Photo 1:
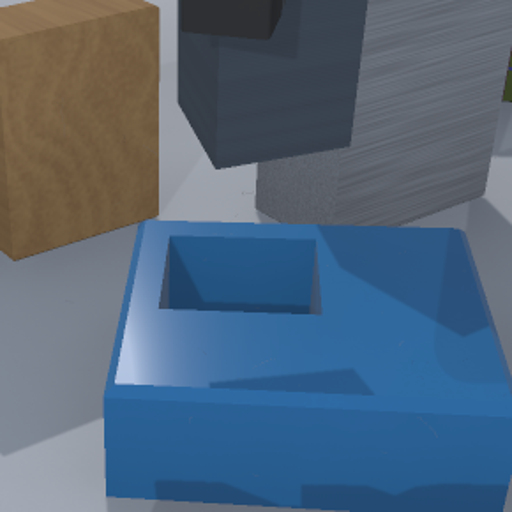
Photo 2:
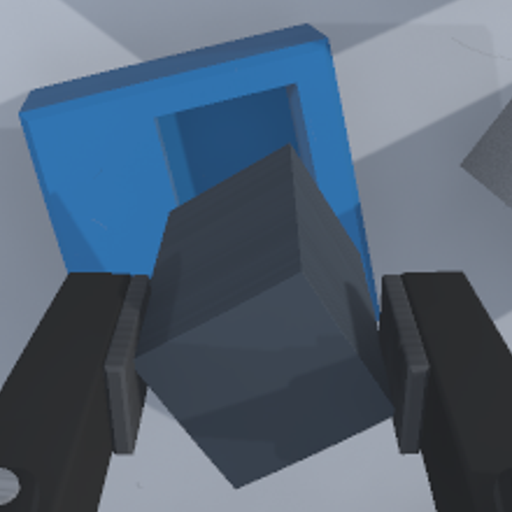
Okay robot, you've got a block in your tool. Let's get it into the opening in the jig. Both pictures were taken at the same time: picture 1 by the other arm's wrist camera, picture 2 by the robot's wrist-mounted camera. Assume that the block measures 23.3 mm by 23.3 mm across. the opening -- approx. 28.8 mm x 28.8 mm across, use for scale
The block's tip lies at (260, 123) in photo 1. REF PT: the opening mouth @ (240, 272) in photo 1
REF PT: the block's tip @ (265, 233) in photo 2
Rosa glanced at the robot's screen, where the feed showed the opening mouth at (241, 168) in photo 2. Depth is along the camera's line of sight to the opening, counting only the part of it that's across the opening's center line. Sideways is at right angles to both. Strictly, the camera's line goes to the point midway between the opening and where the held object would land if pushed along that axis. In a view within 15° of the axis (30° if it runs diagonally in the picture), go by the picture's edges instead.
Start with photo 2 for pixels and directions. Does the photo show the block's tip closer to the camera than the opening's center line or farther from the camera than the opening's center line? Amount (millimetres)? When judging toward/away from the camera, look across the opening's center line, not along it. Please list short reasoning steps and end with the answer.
Photo 2: tip at (265, 233), opening at (241, 168)
Photo 1: tip at (260, 123), opening at (240, 272)
Let g be the gap along the axis, d the offset away from photo 2's camera, and s the offset to the right in photo 2
s ≈ -0.3 mm
In photo 2 it looks 11.6 mm out along the axis: 0.33 g + 0.94 d = 11.6
In photo 1 it looks 25.7 mm out along the axis: 0.88 g + 0.07 d + 0.48 s = 25.7
Solving: g = 29.2 mm, d = 2.1 mm
Answer: Farther, 2.1 mm
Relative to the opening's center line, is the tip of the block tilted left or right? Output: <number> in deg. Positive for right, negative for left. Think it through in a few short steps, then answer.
Tip at (265, 233)
30 mm back along its center line: (265, 324)
If it were straight, that would be at (300, 317)
The difference has a component of 34.3 px left
At about 7.46 px/mm, that's 34.3 / 7.46 = 4.6 mm
Its tail end leans asin(4.6 / 30) = 9° that way, so its tip points right
Answer: 9
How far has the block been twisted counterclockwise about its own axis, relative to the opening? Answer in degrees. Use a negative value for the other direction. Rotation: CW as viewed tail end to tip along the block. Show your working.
Across its tip, its midline runs from (207, 265) to (326, 199)
Matched to the opening, that would run from (198, 245) to (334, 219)
So it's rolled about 19° counterclockwise
Answer: 19
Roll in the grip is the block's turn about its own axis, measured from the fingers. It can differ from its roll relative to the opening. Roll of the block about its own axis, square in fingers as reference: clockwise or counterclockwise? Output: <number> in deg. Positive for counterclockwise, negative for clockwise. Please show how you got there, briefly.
Across its tip, its midline runs from (207, 265) to (326, 199)
Square in the fingers, that would run from (196, 233) to (335, 232)
So it's rolled about 31° counterclockwise
Answer: 31
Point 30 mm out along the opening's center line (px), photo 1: (248, 119)
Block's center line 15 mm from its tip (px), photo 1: (265, 42)
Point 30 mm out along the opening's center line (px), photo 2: (263, 223)
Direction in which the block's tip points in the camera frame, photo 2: [-0.01, -0.25, 0.97]
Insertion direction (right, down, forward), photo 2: [-0.16, -0.22, 0.96]
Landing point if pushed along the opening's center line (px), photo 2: (243, 177)
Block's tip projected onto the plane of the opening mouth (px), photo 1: (251, 273)
